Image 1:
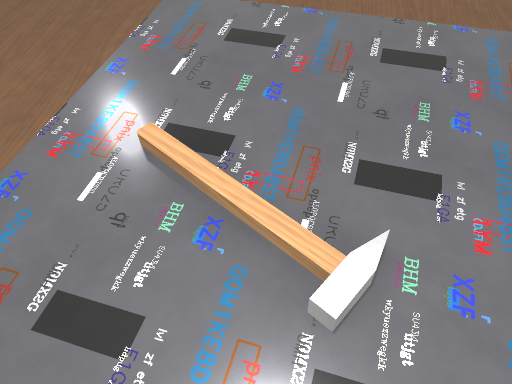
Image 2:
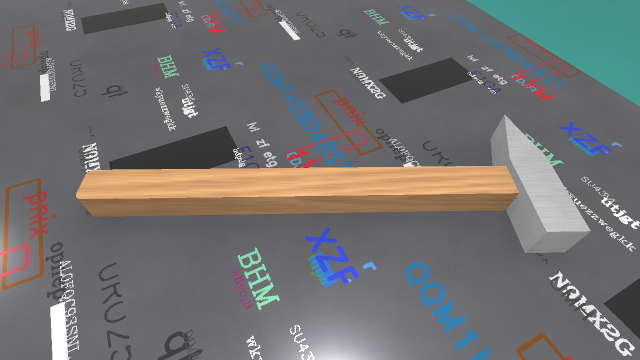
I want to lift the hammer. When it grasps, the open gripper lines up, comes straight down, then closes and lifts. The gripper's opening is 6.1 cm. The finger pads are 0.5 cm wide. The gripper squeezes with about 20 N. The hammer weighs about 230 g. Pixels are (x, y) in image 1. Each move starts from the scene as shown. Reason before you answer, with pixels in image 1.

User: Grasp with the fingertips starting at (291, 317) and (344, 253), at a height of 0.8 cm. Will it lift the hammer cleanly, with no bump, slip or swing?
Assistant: Way in: clear.
The fingers overlap it by 0.8 cm from their tips.
Width at the pads: 1.8 cm
Once gripped, the pads press on it head-on.
Weight: about 230 g
Center of mass: (327, 265), 0.3 cm horizontally from the middle of where it's gripped
The pads can hold that.
Answer: Yes

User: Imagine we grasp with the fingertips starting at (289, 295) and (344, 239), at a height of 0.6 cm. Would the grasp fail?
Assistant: Way in: clear.
The fingers overlap it by 0.9 cm from their tips.
Width at the pads: 1.7 cm
Once gripped, the pads press on it head-on.
Weight: about 230 g
Center of mass: (327, 265), 0.7 cm horizontally from the middle of where it's gripped
The pads can hold that.
Answer: No.
